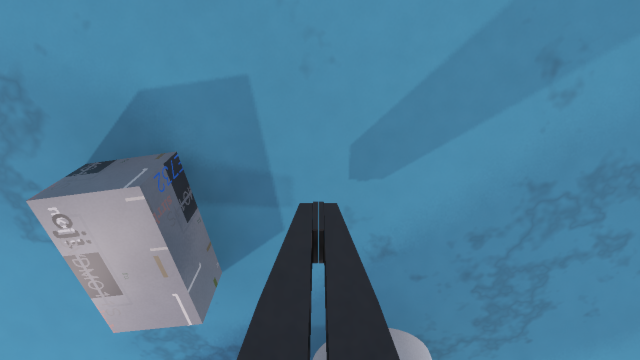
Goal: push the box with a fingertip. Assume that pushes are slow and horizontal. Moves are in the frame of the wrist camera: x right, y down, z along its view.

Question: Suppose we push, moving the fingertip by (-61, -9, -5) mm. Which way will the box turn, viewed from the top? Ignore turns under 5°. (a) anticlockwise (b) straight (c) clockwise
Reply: a

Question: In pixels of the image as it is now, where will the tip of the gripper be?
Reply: (144, 194)

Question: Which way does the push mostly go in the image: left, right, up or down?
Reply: left

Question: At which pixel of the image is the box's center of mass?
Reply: (144, 244)

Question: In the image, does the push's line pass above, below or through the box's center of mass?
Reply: Above it

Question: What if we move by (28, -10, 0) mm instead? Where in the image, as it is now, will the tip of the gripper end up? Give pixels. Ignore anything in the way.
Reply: (395, 189)

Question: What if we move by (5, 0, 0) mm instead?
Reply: (331, 216)

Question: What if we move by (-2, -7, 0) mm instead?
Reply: (312, 196)
